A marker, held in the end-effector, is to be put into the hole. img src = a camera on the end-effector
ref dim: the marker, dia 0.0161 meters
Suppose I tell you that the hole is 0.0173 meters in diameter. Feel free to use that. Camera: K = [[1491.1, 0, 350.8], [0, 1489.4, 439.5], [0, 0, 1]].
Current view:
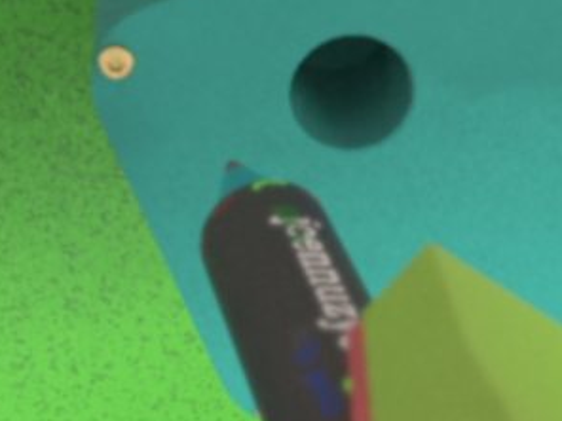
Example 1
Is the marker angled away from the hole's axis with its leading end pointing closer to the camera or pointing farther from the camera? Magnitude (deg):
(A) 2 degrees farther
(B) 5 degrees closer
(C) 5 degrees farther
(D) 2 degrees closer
A

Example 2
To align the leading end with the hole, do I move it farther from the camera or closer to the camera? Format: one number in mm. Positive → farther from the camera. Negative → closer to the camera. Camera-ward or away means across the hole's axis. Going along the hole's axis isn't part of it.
-0.5

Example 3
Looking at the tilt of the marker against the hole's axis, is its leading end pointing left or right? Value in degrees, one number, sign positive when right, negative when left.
-9

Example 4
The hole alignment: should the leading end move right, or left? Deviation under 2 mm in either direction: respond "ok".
right

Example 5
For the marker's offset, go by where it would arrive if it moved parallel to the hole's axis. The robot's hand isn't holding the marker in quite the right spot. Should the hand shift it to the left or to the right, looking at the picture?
It should shift it to the right.

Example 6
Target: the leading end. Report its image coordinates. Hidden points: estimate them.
x=231, y=165

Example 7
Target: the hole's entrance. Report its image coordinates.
x=351, y=95

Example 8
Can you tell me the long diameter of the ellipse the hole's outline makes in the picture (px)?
125

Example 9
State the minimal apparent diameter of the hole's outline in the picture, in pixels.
113

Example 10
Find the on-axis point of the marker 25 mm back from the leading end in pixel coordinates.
x=272, y=256

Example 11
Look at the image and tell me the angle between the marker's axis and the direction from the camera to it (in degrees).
28

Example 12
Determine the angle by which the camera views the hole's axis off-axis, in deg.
27

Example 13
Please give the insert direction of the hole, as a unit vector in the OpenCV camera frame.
[-0.11, -0.63, 0.77]

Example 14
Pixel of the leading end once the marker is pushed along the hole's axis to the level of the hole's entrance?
x=227, y=118

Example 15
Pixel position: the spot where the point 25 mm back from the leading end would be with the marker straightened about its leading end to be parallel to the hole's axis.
x=241, y=269

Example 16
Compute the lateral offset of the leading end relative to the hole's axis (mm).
17.4
